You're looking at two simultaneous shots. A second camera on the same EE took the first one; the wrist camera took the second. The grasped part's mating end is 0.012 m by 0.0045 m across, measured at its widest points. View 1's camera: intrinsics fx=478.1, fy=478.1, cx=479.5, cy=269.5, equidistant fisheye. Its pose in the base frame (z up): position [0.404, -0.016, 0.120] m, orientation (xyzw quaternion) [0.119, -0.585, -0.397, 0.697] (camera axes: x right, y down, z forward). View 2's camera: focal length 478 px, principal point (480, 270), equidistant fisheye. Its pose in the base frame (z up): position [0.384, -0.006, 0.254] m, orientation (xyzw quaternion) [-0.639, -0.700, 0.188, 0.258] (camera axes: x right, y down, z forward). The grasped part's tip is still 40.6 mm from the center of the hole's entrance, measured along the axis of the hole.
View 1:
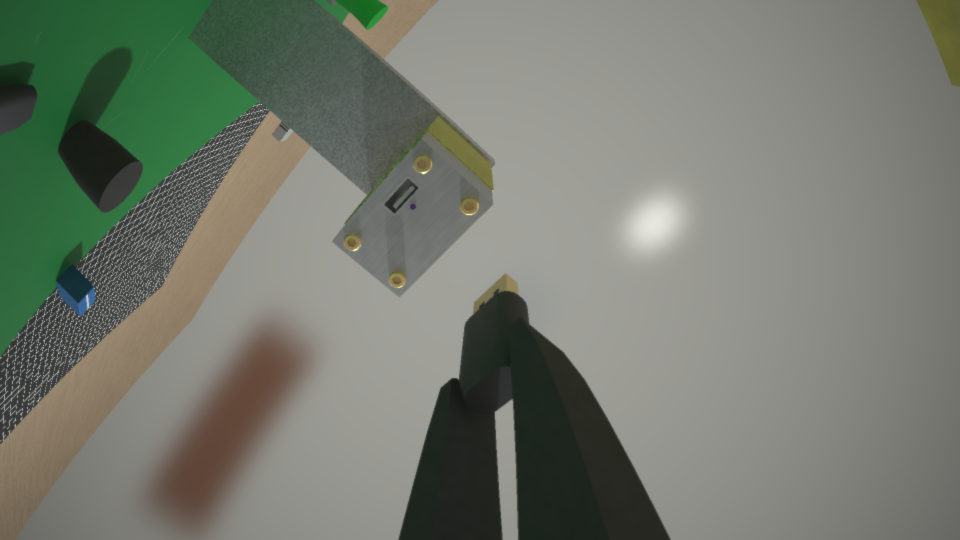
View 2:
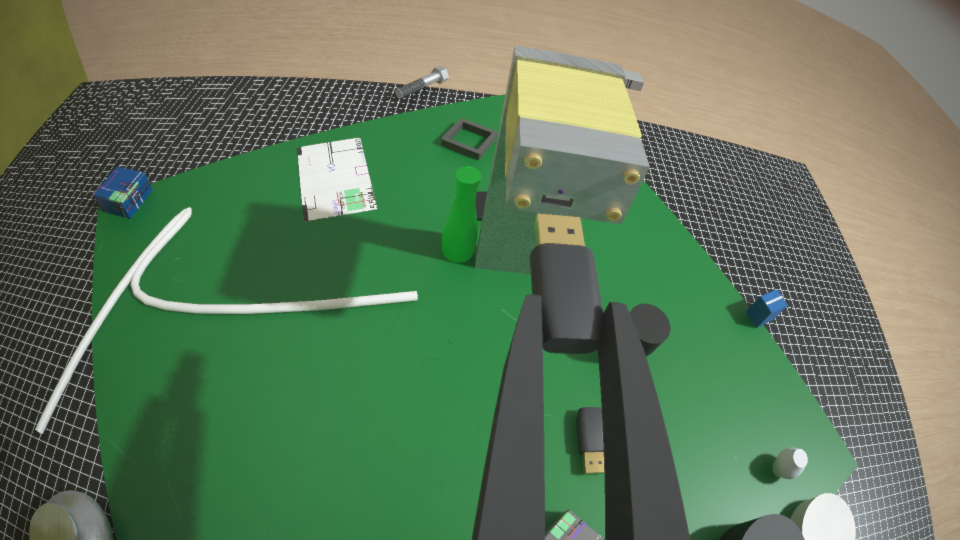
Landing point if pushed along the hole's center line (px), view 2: (549, 131)
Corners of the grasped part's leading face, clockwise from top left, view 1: (473, 302), (505, 272), (518, 283), (486, 312)
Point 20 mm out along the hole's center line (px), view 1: (390, 215)
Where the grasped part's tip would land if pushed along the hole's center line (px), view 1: (492, 237)
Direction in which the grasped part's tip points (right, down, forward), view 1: [0.03, -0.44, 0.90]
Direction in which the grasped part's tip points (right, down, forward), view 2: [0.01, -0.80, 0.60]
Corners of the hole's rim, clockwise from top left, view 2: (542, 194), (574, 198), (571, 207), (540, 203)

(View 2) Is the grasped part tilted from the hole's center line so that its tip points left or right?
Left
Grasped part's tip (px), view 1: (495, 292)
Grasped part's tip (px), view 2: (557, 220)
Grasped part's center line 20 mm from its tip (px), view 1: (495, 336)
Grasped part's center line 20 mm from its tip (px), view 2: (564, 280)
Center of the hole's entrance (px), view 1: (401, 196)

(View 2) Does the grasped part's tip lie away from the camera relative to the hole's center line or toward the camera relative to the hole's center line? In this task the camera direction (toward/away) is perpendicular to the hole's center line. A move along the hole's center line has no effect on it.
Toward

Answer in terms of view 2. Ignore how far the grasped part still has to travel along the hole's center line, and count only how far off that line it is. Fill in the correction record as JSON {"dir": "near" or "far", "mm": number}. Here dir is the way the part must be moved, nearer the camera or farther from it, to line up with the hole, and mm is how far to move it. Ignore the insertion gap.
{"dir": "far", "mm": 33.0}
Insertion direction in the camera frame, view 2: [0.05, -0.80, 0.60]
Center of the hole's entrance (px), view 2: (557, 201)

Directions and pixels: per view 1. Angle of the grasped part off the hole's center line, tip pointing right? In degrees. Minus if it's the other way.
1.3
